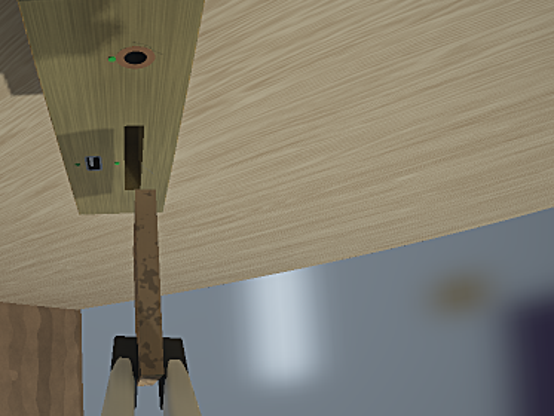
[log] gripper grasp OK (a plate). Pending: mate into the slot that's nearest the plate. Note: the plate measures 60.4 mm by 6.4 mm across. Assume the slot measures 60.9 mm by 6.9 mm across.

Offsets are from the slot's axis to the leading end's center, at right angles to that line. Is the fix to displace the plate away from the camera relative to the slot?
Yes
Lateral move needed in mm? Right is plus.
-3 mm
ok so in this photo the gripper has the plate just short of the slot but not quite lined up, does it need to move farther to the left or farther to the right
farther to the left
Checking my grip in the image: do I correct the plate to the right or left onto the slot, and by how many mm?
Left, 3 mm
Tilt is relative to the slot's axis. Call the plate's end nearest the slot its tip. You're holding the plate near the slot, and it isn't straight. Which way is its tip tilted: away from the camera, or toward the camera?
away
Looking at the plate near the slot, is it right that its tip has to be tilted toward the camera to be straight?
Yes
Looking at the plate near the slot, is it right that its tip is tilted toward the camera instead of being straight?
No
